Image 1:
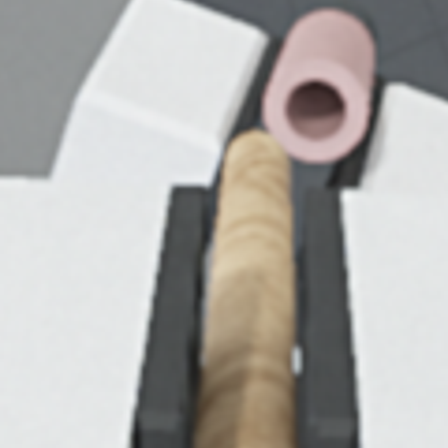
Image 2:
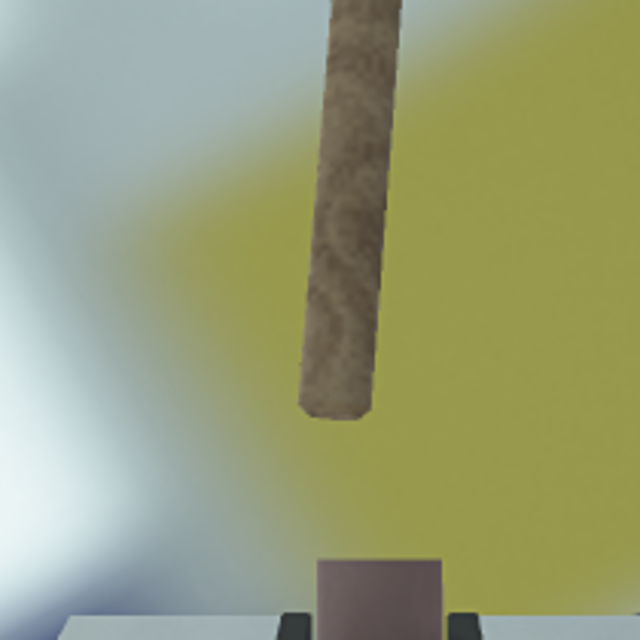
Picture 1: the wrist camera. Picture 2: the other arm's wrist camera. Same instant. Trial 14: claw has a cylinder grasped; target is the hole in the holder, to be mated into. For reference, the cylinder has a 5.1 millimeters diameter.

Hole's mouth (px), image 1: [315, 109]
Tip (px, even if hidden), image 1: [257, 161]
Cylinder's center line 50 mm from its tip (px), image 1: [247, 402]
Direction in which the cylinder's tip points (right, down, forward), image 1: [-0.01, -0.06, 1.00]
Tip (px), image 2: [333, 416]
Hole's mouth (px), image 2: [379, 559]
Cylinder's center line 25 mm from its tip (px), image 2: [361, 72]
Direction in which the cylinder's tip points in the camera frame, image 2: [-0.07, 0.98, -0.16]
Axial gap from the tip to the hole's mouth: 9.8 mm
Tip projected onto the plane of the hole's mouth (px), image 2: [333, 559]
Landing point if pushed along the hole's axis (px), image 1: [267, 132]
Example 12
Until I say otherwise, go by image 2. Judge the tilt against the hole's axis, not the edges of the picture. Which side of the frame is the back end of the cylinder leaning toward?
Right
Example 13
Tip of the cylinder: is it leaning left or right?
Left.
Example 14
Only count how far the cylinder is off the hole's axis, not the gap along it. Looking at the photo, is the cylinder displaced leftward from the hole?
Yes
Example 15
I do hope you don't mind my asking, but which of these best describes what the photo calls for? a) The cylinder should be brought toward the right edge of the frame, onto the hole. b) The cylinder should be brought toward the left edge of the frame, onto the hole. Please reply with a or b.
a
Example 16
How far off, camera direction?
3.3 mm too close to the camera.
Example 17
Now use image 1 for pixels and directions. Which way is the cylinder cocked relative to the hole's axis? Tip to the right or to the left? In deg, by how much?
Left, 5 degrees
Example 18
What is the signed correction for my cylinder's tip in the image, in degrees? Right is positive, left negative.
5°
